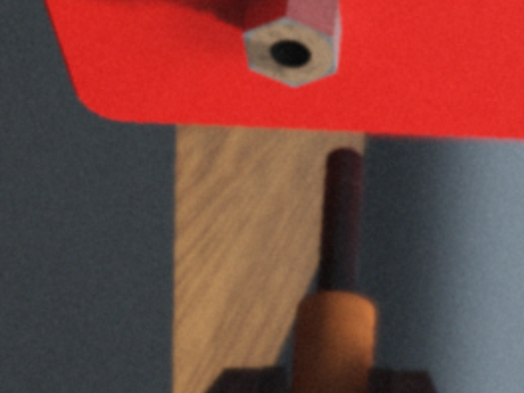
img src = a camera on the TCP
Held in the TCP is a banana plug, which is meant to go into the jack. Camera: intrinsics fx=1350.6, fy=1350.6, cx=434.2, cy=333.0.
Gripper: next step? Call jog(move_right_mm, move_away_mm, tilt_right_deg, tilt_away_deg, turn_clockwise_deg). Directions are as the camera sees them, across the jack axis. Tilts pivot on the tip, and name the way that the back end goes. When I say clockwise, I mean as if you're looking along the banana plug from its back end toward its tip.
jog(-6.8, -2.5, -2, -3, 0)
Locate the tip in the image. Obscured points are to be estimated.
(345, 154)
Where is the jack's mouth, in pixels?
(290, 53)
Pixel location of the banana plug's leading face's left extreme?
(331, 153)
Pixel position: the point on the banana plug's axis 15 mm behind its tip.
(337, 282)
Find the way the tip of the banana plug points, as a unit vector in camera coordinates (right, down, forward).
[0.02, -0.89, 0.45]
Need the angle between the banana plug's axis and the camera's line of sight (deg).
56
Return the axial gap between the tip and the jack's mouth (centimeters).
1.01
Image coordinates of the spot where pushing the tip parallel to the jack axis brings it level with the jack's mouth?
(353, 78)
